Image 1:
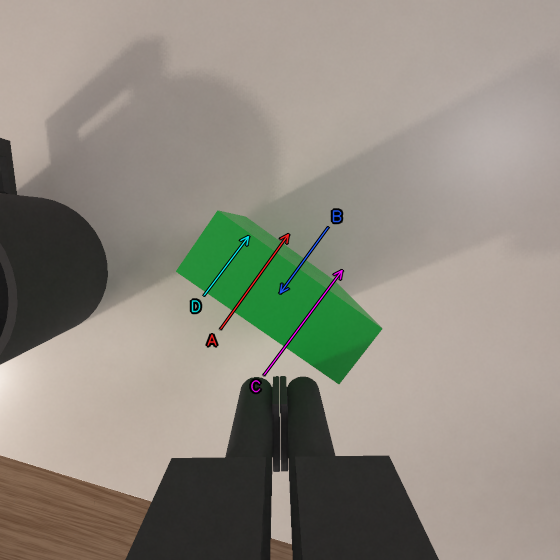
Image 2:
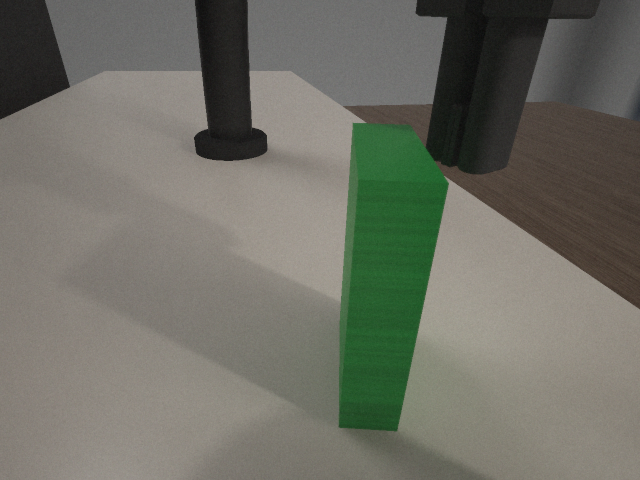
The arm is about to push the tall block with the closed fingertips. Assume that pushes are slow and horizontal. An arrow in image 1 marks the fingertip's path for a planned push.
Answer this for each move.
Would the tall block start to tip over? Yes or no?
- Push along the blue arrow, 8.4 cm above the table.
Yes
